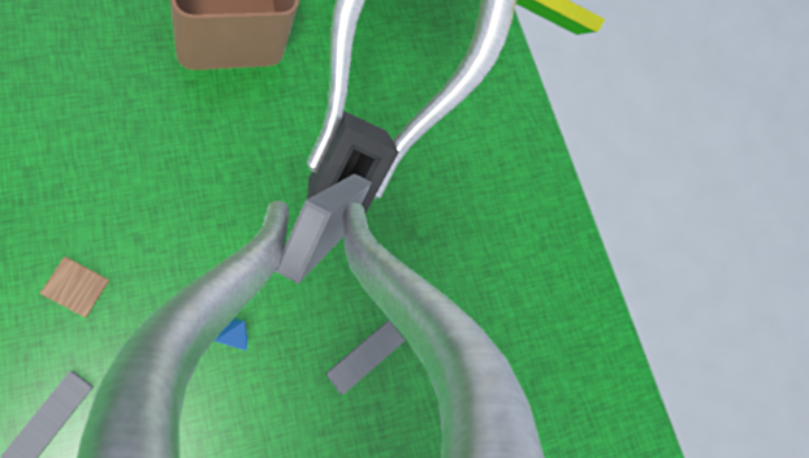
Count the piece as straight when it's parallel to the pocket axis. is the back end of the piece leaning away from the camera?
no
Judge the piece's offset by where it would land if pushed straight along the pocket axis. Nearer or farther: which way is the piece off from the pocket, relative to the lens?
Farther
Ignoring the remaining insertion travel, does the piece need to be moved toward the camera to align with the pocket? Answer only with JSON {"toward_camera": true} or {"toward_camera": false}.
{"toward_camera": true}
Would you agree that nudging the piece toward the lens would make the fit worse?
No
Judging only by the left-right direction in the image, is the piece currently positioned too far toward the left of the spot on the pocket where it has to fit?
Yes
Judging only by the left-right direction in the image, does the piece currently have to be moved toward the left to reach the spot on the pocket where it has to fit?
No
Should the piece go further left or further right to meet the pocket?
right
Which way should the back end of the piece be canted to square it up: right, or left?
It should be canted right.
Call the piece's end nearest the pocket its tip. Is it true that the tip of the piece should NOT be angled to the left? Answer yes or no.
no
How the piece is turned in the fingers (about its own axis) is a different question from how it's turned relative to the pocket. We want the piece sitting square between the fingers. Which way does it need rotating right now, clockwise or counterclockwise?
It needs rotating counterclockwise, by 23°.
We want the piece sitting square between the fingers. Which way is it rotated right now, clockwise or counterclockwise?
Right now it's rotated clockwise, by 23°.
